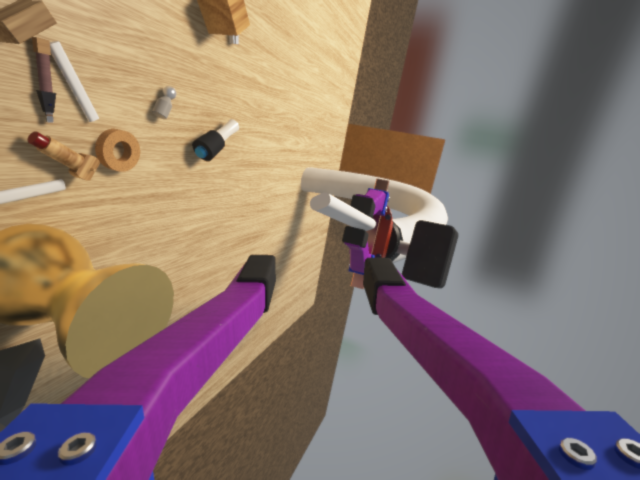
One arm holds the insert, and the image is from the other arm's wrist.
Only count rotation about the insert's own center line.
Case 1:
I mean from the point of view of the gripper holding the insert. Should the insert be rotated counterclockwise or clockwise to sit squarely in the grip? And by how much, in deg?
31° counterclockwise
